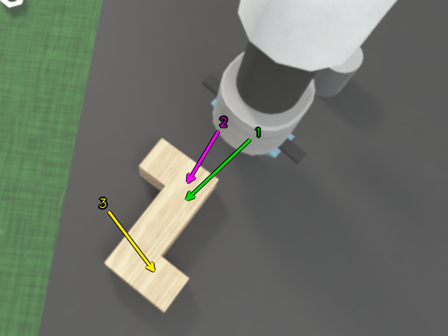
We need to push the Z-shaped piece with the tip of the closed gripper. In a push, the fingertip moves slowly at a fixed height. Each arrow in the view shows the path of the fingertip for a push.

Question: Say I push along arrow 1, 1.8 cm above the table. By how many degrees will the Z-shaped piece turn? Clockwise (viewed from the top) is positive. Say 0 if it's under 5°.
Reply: 0
